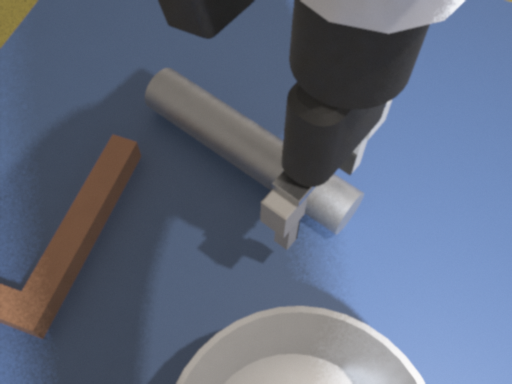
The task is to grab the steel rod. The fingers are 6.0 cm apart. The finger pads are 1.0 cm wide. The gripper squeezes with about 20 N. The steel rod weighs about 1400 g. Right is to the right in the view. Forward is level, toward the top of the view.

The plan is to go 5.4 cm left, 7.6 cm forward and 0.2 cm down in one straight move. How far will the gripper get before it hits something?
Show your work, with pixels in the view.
Path of the gripper's tip: [318, 202] to [238, 110]
Height above the table: 3.7 cm to 3.5 cm
Nothing is in the way.
Answer: All the way
